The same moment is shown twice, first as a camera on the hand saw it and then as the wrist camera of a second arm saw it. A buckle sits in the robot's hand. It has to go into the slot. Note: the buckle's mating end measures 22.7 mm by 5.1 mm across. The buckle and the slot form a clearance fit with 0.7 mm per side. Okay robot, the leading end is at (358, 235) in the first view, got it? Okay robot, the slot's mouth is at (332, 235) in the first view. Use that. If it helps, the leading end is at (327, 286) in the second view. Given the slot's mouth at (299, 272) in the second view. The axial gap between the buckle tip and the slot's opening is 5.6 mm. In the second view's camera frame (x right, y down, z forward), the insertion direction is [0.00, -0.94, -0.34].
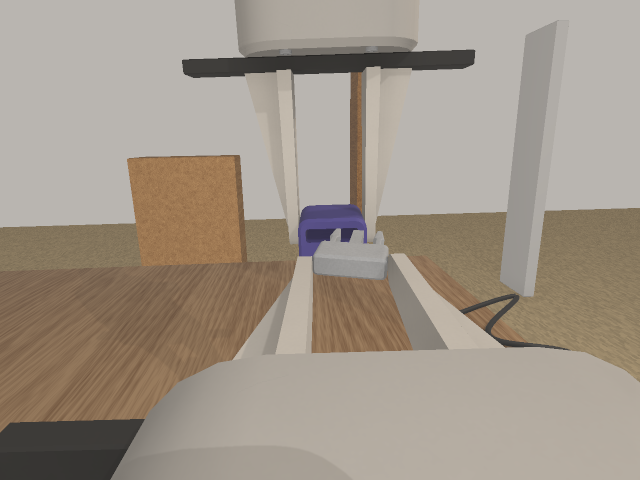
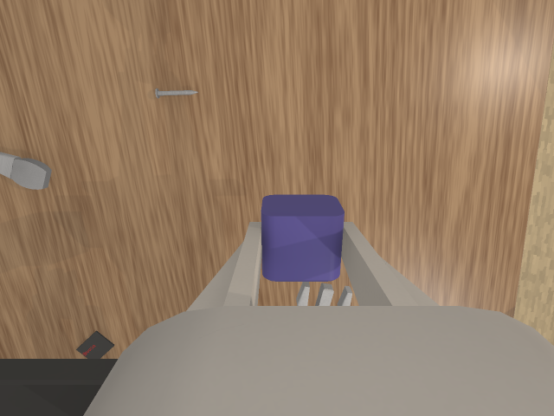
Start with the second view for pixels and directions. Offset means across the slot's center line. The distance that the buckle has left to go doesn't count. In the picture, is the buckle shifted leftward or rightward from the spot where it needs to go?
It's shifted rightward.
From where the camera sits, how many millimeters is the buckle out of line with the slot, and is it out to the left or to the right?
11.7 mm, to the right
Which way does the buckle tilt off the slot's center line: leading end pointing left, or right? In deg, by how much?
Right, 11°
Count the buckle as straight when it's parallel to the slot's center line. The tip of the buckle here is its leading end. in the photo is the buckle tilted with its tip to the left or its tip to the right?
right
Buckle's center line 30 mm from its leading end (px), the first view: (351, 260)
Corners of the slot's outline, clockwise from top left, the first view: (305, 229), (358, 227), (358, 241), (306, 242)
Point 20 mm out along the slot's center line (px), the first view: (333, 250)
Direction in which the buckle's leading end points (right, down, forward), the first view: [0.19, -0.32, 0.93]
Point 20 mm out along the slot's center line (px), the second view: (298, 313)
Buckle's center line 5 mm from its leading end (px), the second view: (324, 296)
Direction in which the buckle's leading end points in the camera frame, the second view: [0.19, -0.92, -0.34]
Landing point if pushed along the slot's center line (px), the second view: (328, 274)
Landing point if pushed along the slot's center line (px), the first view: (357, 231)
